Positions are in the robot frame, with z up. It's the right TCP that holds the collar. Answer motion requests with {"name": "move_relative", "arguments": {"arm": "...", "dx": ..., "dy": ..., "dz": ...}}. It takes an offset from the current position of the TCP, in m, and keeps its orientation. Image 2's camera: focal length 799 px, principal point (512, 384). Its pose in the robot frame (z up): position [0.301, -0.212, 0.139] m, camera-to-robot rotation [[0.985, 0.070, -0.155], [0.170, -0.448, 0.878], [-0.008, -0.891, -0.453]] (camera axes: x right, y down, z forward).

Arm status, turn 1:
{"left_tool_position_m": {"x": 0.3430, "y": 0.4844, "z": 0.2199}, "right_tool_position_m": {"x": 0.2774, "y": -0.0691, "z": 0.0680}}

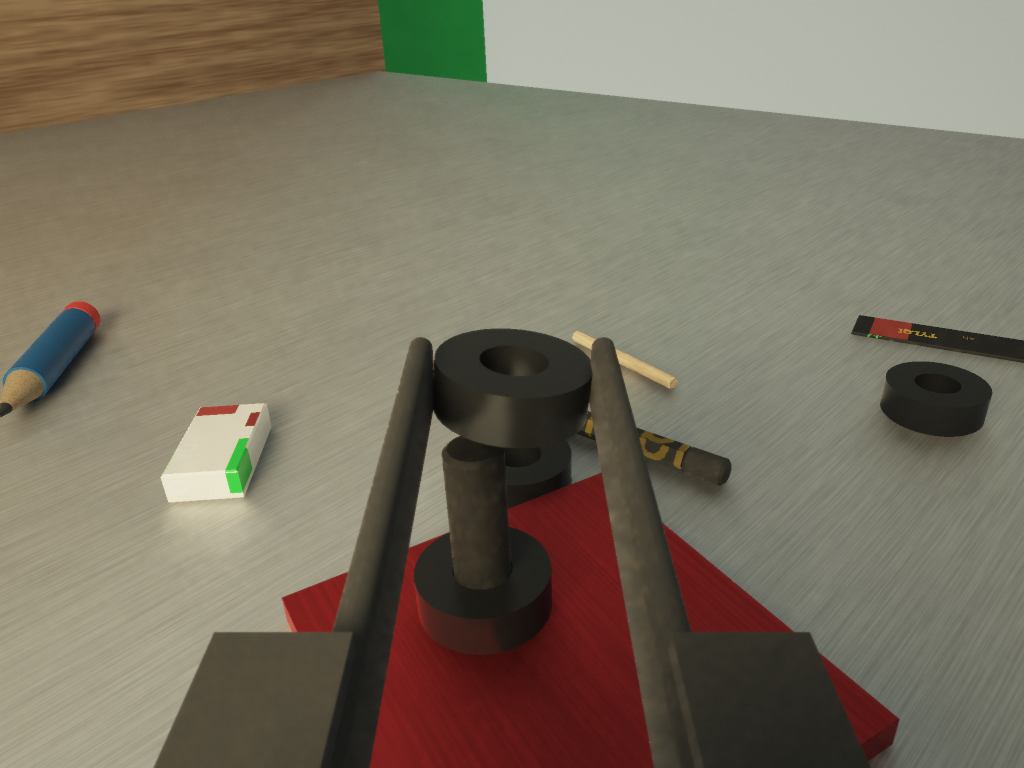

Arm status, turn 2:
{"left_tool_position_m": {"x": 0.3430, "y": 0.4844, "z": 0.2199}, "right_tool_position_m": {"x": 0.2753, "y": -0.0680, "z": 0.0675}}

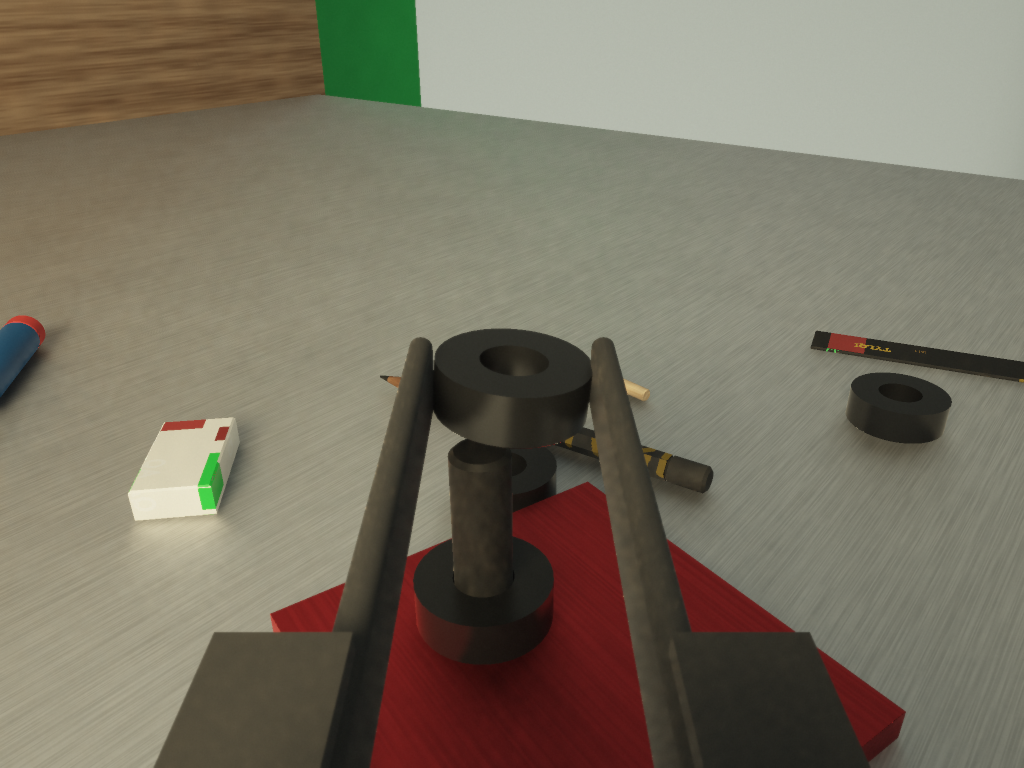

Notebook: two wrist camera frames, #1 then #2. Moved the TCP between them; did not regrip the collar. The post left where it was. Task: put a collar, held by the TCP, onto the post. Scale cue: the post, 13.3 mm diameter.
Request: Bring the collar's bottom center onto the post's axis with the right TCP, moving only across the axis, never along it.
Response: {"name": "move_relative", "arguments": {"arm": "right", "dx": -0.0057, "dy": -0.0040, "dz": 0.0000}}

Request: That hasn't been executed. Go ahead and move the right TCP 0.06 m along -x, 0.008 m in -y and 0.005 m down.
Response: {"name": "move_relative", "arguments": {"arm": "right", "dx": -0.0600, "dy": -0.0080, "dz": -0.0050}}

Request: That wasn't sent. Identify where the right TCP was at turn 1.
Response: {"x": 0.2774, "y": -0.0691, "z": 0.0680}
